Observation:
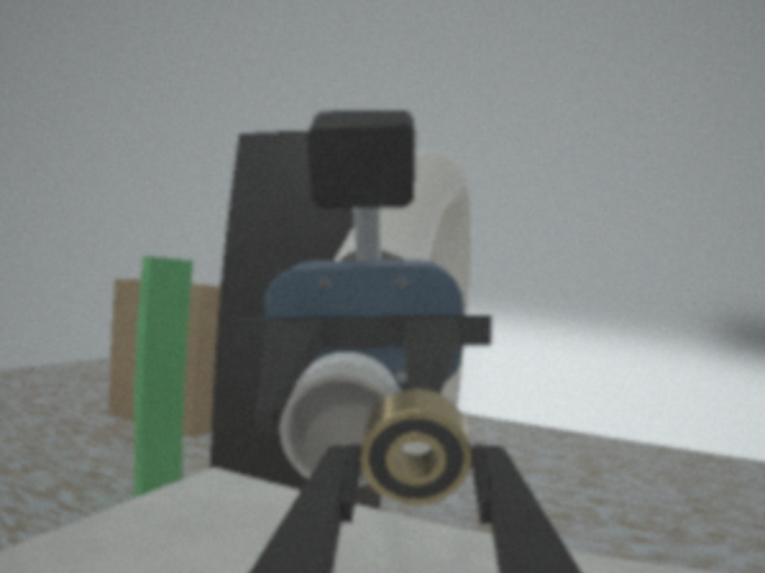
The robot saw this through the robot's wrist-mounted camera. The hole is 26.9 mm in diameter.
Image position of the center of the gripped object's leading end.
[416, 437]
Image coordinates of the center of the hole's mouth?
[340, 433]
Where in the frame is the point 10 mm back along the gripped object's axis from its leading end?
[416, 458]
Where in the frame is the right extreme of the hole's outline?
[394, 437]
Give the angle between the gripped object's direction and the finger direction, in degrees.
0°
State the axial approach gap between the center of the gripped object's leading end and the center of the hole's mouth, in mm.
3 mm
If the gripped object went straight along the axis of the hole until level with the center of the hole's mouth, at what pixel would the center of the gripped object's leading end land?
[415, 432]
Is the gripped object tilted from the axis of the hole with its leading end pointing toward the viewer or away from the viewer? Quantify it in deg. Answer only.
Toward, 8°
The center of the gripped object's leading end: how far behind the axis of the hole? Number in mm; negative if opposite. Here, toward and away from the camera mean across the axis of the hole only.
-2
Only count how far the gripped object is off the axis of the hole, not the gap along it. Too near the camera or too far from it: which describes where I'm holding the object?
Too near the camera.
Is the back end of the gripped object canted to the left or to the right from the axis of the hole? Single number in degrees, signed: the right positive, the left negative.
-2
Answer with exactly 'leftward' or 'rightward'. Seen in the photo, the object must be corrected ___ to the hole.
leftward
